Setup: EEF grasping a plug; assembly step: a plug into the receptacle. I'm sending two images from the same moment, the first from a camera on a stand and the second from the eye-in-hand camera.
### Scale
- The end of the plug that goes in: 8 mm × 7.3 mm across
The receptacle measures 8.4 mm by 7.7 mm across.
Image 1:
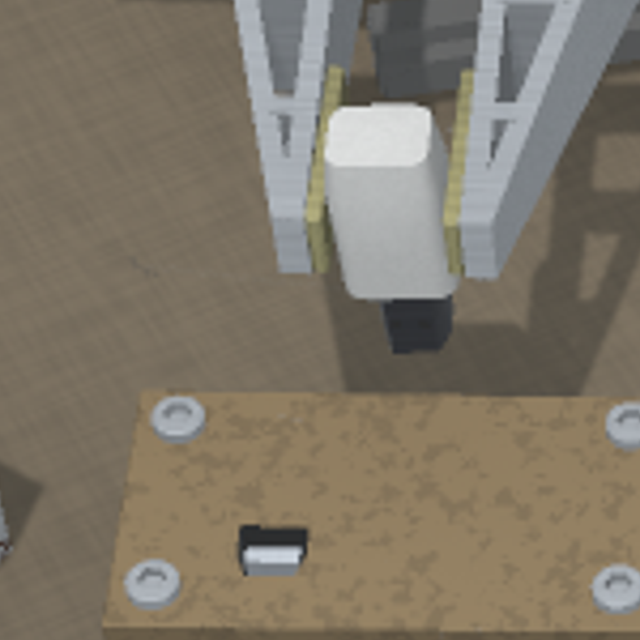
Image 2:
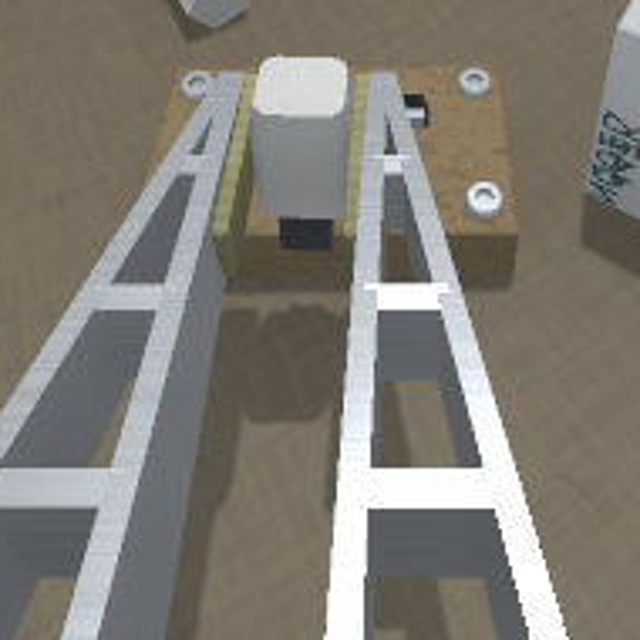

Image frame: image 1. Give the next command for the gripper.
Tilt the plug's top 3° right, pivoting on its tip. Move the plug 21.5 mm left and 24.7 mm towards the camera. Then guide it straight in.
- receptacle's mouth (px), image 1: [271, 551]
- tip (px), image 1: [419, 331]
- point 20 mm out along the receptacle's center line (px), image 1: [252, 446]
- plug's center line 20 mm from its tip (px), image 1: [396, 223]
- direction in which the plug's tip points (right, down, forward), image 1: [-0.02, 0.63, 0.78]
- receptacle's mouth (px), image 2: [408, 110]
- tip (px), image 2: [309, 229]
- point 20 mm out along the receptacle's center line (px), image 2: [407, 40]
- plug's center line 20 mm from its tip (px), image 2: [305, 154]
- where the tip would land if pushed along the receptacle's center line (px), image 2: [313, 254]
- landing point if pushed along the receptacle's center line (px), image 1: [424, 371]
